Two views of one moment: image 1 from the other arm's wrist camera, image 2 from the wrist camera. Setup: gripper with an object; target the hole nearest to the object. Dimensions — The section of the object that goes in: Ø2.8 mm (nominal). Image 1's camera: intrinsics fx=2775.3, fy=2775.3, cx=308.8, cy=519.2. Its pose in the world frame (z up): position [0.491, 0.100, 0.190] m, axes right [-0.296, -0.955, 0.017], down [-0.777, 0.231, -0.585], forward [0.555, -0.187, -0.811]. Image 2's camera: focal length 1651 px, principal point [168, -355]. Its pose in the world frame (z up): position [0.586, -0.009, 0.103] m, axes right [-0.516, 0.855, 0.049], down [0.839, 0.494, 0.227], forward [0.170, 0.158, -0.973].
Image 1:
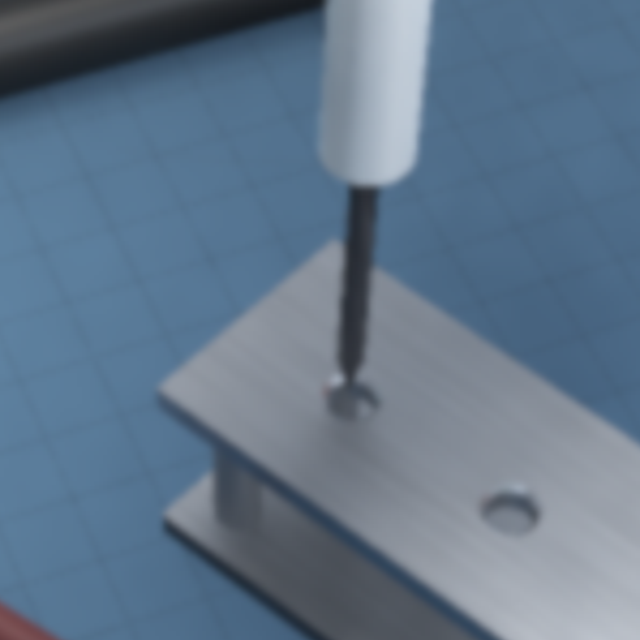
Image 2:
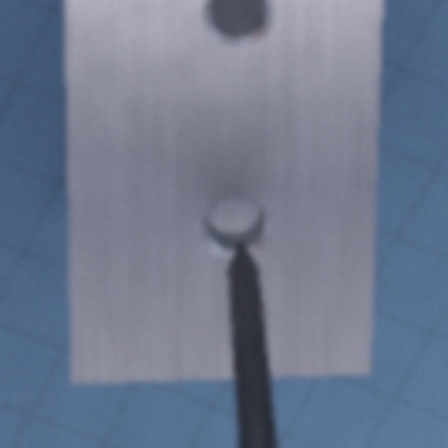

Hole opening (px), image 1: [351, 397]
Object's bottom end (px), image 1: [348, 386]
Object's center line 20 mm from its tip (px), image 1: [359, 243]
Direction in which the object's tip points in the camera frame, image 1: [-0.04, 0.61, 0.79]
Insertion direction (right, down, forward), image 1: [-0.02, 0.59, 0.81]
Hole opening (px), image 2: [236, 228]
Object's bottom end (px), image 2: [240, 242]
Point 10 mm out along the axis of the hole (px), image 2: [247, 299]
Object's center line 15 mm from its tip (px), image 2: [250, 358]
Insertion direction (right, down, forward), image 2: [-0.05, -0.23, 0.97]
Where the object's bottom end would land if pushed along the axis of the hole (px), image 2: [239, 231]
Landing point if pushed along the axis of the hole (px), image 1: [347, 397]
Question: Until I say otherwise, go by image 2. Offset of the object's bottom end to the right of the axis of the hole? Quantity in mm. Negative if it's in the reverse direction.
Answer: 0.2
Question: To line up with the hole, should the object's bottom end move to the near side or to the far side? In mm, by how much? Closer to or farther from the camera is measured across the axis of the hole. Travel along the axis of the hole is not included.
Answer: 0.3 mm to the near side
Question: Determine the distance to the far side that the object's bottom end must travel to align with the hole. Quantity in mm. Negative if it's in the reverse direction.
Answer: -0.3
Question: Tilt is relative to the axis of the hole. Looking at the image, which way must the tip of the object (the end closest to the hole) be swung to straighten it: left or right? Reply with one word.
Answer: left
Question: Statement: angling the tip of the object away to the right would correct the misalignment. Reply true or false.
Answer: false
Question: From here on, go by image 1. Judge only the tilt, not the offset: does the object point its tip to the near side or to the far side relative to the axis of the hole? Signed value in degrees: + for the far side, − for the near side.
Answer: -2
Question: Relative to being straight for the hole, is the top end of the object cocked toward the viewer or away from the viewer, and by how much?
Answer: Away from the viewer, 2°
